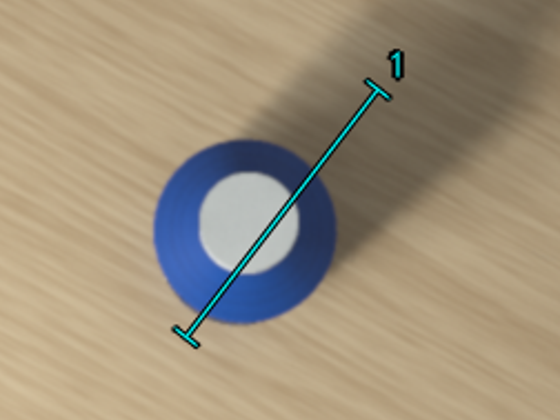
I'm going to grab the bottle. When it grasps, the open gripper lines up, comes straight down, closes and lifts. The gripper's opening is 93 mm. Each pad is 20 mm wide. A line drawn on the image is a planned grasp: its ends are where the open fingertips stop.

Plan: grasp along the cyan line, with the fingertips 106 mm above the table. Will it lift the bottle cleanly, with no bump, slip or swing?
Yes
